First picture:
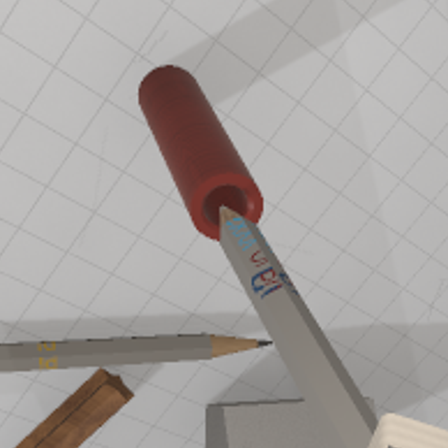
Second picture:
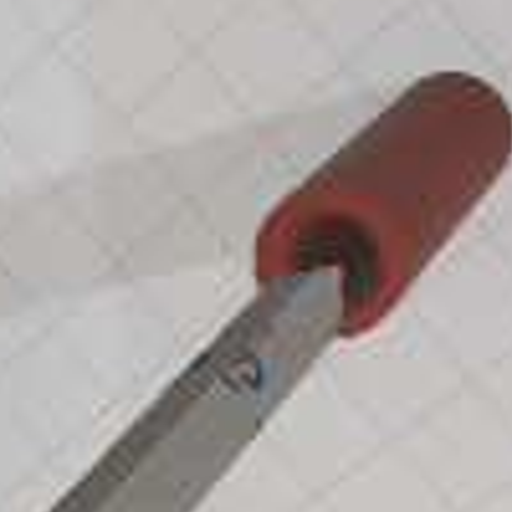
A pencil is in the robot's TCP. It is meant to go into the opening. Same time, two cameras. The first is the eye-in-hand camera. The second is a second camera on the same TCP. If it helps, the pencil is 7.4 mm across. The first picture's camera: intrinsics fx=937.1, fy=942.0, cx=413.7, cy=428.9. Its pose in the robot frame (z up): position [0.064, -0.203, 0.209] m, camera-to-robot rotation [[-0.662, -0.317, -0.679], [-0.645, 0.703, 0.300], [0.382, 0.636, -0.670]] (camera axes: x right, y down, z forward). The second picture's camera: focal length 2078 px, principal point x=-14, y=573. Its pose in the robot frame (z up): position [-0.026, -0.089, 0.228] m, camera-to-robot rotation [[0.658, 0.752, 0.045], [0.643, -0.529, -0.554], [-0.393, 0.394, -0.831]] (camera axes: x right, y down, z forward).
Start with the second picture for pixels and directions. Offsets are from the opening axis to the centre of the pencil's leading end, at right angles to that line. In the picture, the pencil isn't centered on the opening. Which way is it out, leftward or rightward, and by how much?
Rightward, 1 mm
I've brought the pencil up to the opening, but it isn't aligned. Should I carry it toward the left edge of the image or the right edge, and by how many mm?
The left edge, 1 mm
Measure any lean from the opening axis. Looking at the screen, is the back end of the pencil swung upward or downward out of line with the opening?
downward
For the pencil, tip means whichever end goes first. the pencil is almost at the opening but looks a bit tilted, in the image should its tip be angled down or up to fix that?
its tip should be angled down.
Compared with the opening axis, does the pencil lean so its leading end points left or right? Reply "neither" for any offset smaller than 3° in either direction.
neither
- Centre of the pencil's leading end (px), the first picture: x=222, y=207
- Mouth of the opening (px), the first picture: x=227, y=208
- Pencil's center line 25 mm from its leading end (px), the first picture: x=260, y=273
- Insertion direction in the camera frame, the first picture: [-0.38, -0.64, 0.67]
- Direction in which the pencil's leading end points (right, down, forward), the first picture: [-0.40, -0.60, 0.69]
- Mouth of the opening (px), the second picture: x=328, y=263
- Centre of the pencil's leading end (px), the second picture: x=337, y=269
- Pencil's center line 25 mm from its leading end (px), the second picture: x=251, y=367
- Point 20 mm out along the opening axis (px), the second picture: x=265, y=330
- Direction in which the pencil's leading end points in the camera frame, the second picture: [0.41, -0.43, 0.81]
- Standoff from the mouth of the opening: 0 mm
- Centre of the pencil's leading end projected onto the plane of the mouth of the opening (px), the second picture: x=338, y=269
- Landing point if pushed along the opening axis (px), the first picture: x=222, y=207
